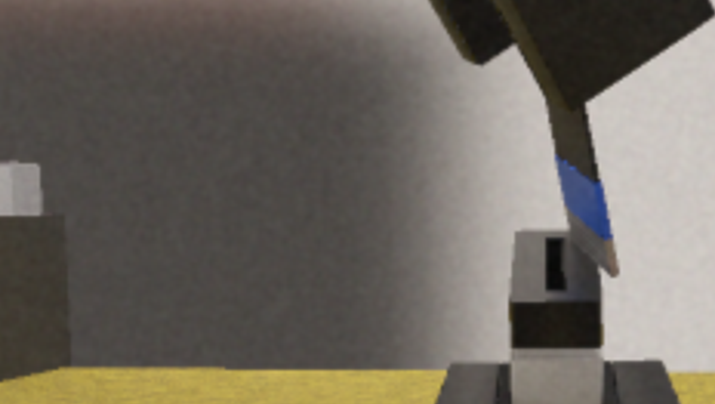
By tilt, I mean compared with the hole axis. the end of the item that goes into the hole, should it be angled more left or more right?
left
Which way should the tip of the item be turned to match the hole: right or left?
Left
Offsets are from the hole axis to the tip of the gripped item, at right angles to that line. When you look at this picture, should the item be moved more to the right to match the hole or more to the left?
left
